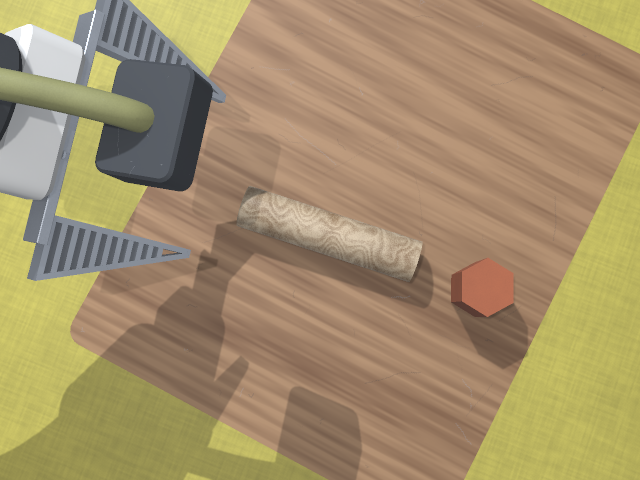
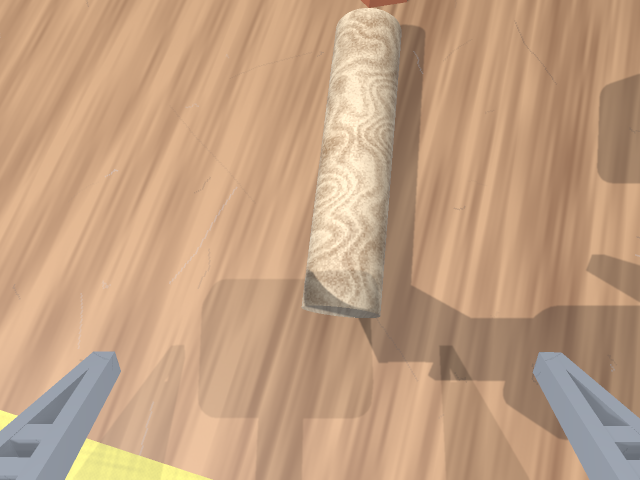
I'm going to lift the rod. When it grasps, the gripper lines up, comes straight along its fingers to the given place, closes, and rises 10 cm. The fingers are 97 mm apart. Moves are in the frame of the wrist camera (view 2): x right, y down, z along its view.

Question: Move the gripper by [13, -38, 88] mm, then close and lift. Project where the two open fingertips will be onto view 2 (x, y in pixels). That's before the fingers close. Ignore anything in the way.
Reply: [242, 217] and [466, 216]

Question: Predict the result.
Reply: It's held firmly, and lifts cleanly.

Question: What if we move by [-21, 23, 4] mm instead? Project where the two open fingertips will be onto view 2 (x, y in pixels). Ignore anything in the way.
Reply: [41, 452] and [441, 454]
